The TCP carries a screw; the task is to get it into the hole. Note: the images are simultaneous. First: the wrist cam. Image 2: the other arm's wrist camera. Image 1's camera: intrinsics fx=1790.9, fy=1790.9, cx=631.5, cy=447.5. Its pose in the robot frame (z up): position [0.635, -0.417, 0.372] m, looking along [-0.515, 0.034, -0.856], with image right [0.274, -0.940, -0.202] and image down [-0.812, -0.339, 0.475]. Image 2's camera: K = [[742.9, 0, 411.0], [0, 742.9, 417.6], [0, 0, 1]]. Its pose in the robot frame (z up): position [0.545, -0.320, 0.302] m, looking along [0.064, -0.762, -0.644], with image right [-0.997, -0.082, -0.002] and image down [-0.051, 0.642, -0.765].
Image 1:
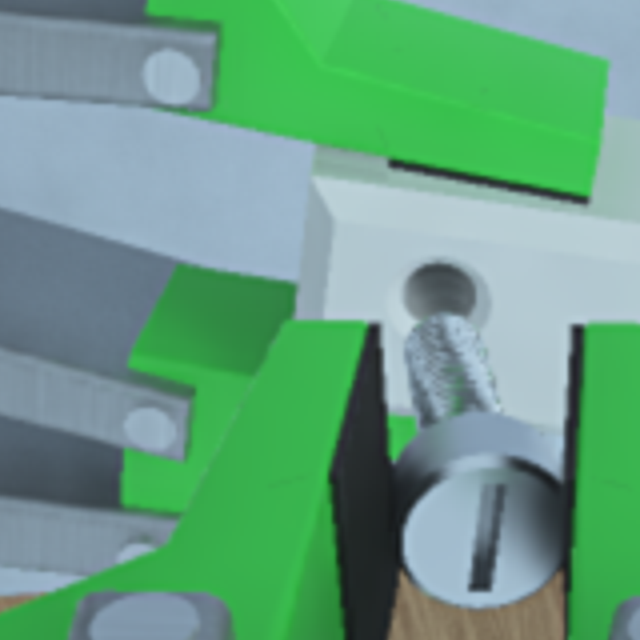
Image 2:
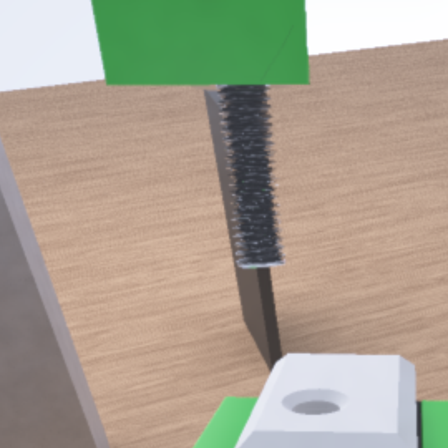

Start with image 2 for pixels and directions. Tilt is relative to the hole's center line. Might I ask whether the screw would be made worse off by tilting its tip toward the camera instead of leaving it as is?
Yes
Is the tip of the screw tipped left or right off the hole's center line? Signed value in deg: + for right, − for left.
+3
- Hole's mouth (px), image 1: (438, 303)
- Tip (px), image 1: (443, 348)
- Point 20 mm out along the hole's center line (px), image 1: (433, 434)
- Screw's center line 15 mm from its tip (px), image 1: (467, 452)
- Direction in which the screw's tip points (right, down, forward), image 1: [-0.19, -0.50, 0.84]
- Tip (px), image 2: (262, 265)
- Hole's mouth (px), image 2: (315, 401)
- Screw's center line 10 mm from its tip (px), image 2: (252, 176)
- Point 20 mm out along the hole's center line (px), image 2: (310, 243)
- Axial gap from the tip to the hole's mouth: 0.017 m
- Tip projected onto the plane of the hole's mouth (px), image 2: (270, 400)
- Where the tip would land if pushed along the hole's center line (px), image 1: (447, 240)
